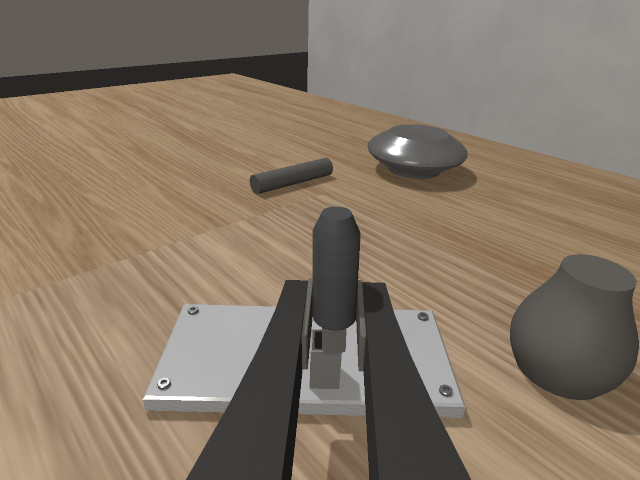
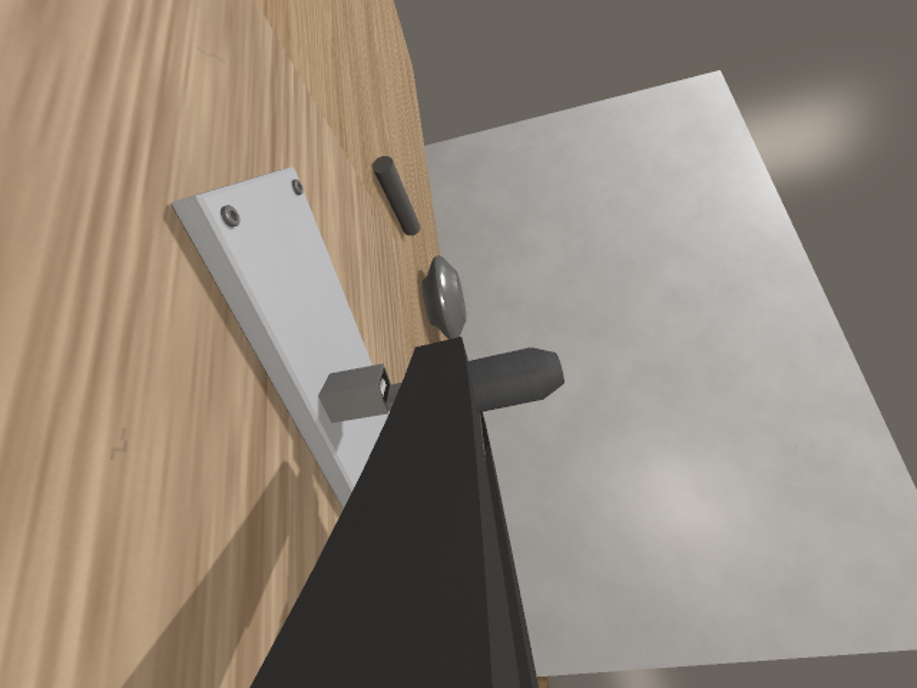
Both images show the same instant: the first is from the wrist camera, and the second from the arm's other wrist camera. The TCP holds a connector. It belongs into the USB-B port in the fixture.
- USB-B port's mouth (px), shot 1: [326, 340]
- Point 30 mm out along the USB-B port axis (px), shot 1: [329, 264]

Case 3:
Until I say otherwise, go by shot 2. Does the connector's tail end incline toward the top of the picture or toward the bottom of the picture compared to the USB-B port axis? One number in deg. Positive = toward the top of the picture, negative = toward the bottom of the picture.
2
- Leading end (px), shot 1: [333, 346]
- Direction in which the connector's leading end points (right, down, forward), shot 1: [0.00, 0.88, 0.47]

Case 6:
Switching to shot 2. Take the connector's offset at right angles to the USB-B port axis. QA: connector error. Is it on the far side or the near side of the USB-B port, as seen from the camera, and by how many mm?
Near side, 3 mm

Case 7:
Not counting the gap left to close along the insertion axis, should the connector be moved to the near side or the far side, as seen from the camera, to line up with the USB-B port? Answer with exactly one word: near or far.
far

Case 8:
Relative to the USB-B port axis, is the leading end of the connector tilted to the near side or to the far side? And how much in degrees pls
Near side, 1°
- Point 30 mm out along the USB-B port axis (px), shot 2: [488, 370]
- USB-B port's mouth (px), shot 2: [385, 388]
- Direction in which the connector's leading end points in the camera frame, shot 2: [-0.97, 0.22, 0.11]
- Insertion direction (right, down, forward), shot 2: [-0.97, 0.18, 0.13]
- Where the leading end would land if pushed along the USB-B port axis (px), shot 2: [385, 405]
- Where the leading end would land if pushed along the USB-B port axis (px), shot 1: [333, 350]
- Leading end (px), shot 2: [391, 403]
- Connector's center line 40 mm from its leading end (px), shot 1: [336, 235]
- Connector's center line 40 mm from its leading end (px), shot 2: [534, 373]
